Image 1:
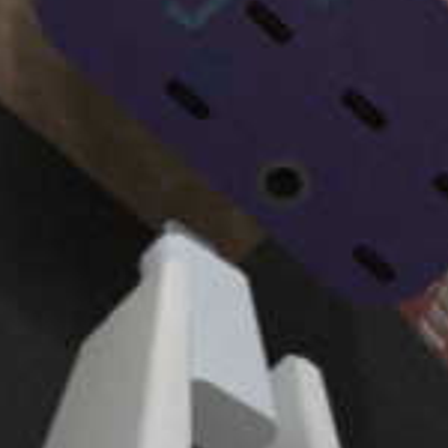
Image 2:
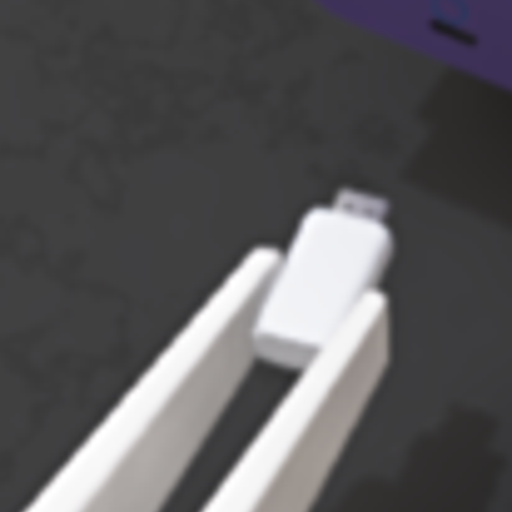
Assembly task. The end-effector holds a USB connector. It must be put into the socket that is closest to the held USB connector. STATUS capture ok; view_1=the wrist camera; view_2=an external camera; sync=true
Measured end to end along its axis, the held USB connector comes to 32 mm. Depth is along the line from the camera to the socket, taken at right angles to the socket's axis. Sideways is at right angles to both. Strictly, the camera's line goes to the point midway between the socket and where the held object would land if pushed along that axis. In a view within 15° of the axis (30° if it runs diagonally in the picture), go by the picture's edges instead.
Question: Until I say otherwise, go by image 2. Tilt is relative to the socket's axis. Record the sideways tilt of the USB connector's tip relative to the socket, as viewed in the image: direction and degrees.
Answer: Left, 7.6°

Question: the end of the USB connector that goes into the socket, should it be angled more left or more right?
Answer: right

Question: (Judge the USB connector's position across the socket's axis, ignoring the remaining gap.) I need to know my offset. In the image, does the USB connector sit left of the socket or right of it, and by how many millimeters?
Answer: Right of it, 3.8 mm

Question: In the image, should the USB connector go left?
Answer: Yes

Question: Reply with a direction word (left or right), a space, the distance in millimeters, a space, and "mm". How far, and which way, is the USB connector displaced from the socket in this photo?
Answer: right 3.8 mm

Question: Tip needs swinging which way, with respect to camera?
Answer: Toward the camera.
